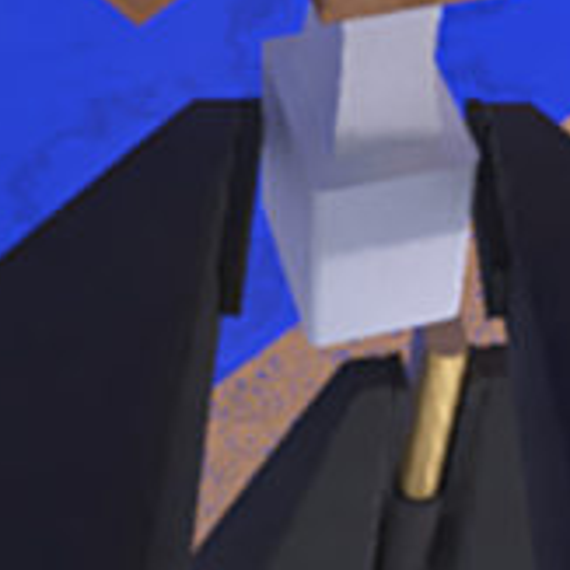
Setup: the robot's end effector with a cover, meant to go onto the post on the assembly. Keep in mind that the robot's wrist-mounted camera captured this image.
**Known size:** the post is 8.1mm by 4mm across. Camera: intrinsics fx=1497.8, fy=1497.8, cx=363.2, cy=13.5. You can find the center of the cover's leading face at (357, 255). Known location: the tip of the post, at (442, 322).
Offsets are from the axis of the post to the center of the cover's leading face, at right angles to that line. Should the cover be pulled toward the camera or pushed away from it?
pushed
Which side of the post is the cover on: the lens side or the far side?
the lens side
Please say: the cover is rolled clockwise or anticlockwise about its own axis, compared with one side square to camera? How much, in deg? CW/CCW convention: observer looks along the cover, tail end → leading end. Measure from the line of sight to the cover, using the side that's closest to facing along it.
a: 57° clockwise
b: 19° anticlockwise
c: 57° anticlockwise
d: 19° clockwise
b
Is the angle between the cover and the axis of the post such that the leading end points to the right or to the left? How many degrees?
3° right
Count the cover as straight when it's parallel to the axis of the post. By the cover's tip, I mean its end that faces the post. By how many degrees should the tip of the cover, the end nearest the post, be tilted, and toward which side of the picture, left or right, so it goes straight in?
3° to the left
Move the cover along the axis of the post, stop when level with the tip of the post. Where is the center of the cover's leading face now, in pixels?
(346, 337)
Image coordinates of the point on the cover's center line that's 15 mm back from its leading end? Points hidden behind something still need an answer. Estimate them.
(364, 137)
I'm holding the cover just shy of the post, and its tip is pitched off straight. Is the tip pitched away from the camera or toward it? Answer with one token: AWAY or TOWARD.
TOWARD
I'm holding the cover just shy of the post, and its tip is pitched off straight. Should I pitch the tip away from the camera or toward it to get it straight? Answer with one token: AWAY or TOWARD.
AWAY
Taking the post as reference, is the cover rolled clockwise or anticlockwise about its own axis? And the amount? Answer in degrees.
7° anticlockwise
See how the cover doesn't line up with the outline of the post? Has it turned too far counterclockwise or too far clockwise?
counterclockwise
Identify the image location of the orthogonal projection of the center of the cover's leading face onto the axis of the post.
(459, 240)
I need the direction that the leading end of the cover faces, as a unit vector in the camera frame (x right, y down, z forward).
[-0.04, 0.75, 0.66]
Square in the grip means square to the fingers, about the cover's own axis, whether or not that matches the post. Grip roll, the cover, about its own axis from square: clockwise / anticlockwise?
anticlockwise
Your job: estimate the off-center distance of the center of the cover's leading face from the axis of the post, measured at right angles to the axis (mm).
9.4
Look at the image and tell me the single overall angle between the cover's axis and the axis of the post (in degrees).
3
